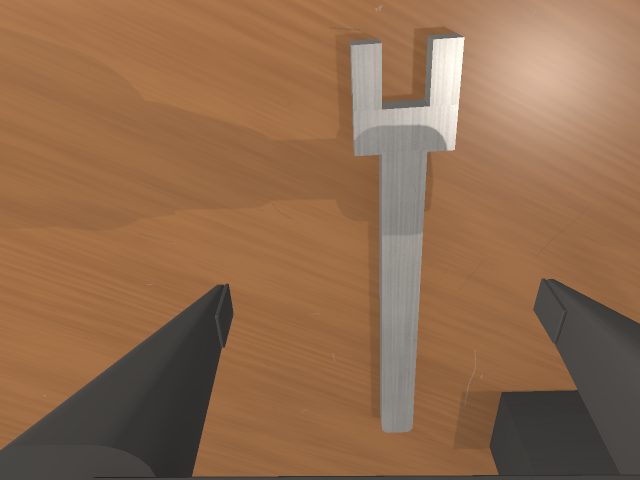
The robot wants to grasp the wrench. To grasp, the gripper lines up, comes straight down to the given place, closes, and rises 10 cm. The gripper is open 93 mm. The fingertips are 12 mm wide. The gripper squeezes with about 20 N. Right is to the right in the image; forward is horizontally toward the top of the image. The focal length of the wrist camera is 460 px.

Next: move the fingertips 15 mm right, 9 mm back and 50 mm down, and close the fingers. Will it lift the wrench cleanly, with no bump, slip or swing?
Yes

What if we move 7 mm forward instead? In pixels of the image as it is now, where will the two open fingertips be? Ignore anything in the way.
(229, 281) and (542, 276)

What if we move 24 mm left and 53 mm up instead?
(74, 456) and (522, 453)

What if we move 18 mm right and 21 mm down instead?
(293, 261) and (565, 256)

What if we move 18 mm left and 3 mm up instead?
(170, 303) and (479, 298)
